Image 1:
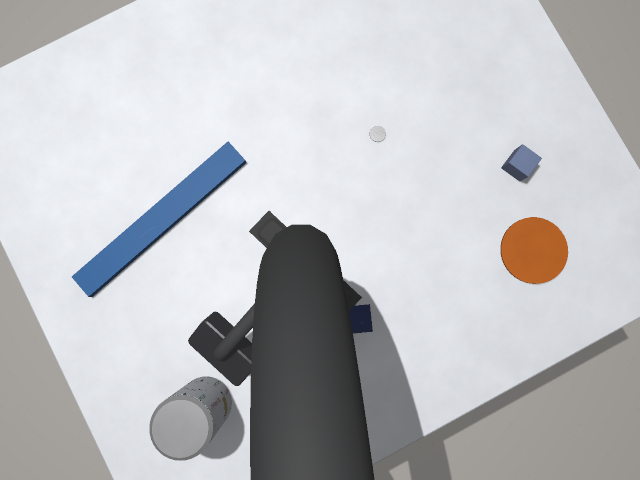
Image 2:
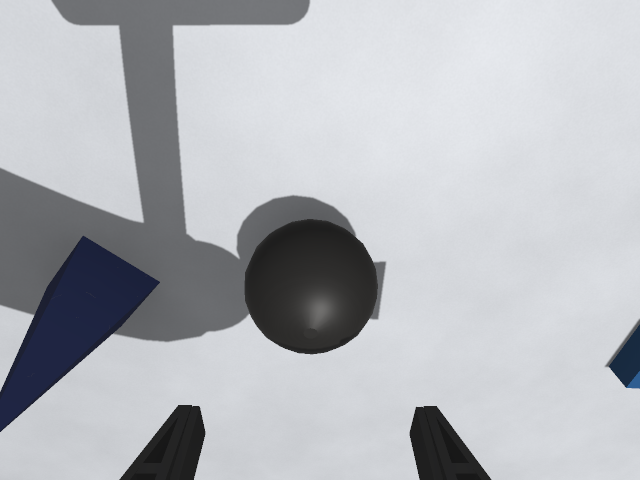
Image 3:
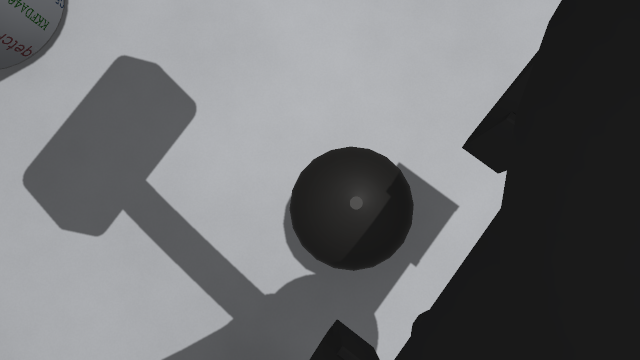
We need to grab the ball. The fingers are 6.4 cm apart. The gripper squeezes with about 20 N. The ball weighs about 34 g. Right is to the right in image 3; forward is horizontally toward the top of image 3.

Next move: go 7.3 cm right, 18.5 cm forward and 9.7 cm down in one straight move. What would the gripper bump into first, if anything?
The ball
